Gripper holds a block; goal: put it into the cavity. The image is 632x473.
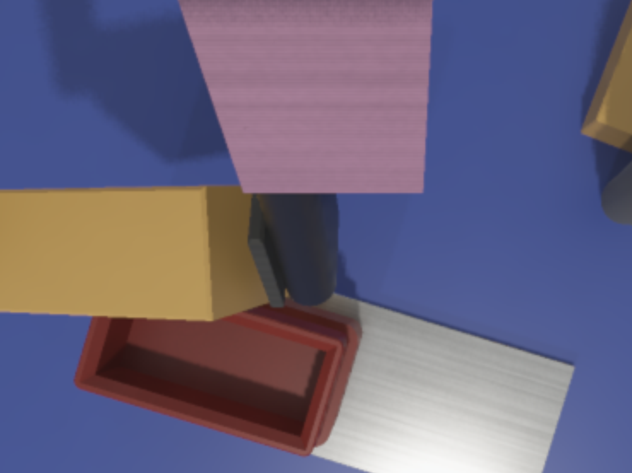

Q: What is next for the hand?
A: Swing the block's tail end 18° right and 7° up in the image, pivoting on its leading end. Turn it 17° clockwise, as seen from its tail end. Shift the block 7 mm left and 26 mm down in the image. Then slide it straight in.
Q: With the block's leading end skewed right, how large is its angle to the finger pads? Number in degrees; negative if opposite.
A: 18
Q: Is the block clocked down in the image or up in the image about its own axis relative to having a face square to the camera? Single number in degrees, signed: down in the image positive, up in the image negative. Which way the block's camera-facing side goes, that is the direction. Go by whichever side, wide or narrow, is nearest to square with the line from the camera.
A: 7
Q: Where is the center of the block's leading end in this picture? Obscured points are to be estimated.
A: (216, 233)
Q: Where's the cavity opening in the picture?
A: (208, 364)
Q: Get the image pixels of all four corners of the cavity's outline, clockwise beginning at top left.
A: (116, 289), (325, 352), (299, 439), (90, 376)
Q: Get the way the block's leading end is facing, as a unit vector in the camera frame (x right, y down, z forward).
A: [0.31, -0.14, 0.94]
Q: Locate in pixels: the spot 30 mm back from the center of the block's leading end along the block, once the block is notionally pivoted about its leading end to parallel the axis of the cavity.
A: (164, 222)
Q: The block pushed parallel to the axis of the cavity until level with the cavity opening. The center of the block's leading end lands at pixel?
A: (243, 238)
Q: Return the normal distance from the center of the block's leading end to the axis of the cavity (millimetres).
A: 27 mm
